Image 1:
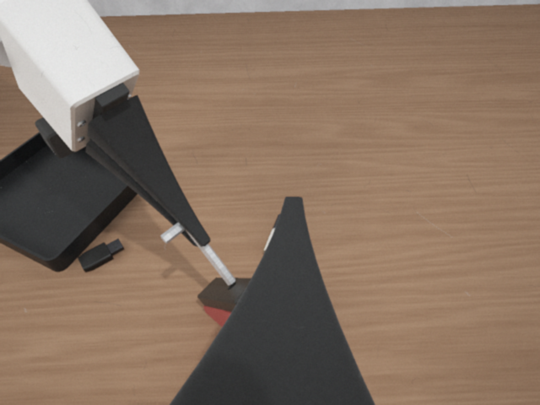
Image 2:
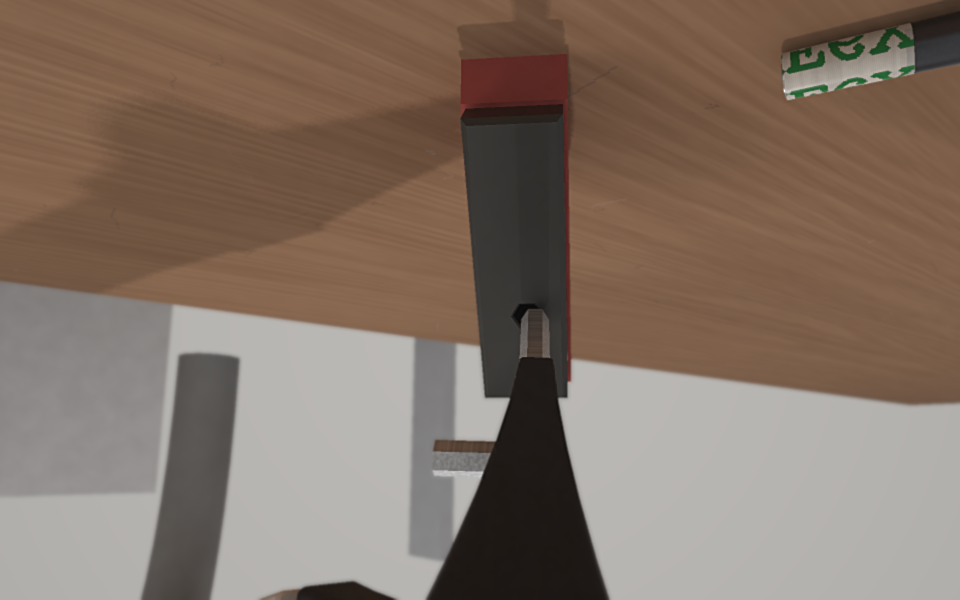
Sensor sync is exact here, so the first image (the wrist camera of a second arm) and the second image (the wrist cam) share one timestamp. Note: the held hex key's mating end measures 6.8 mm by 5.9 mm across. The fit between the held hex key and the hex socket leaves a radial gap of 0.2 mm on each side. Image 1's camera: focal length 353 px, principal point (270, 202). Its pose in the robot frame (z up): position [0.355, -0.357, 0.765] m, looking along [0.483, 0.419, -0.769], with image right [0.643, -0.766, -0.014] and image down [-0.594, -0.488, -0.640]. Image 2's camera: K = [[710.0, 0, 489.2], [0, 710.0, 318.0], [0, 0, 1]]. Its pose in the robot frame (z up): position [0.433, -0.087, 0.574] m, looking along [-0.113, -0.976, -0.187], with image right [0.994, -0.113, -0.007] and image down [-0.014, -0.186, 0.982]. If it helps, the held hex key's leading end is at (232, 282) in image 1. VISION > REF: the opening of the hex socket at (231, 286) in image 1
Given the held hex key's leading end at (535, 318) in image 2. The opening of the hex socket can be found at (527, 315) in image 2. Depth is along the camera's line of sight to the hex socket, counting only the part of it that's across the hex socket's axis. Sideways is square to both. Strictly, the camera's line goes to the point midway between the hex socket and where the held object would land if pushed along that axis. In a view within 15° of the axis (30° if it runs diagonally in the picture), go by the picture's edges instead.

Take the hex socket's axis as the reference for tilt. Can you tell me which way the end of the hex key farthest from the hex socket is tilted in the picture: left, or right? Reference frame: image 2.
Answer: Right

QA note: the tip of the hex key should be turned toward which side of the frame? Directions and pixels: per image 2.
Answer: Right

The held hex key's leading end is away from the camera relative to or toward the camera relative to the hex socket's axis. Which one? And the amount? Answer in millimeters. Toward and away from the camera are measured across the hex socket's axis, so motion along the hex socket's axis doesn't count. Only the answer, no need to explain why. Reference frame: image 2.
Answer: 0.2 mm toward

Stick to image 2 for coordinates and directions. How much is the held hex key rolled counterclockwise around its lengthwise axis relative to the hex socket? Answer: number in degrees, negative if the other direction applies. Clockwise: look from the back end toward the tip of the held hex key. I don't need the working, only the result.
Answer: -3
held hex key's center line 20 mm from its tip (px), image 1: (215, 260)
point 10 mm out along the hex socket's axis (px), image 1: (222, 275)
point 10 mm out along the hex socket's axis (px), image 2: (525, 336)
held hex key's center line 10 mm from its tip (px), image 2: (534, 339)
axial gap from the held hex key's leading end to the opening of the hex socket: 1.4 mm
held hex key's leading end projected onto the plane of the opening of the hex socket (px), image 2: (535, 315)
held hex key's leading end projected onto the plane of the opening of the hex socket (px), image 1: (233, 284)
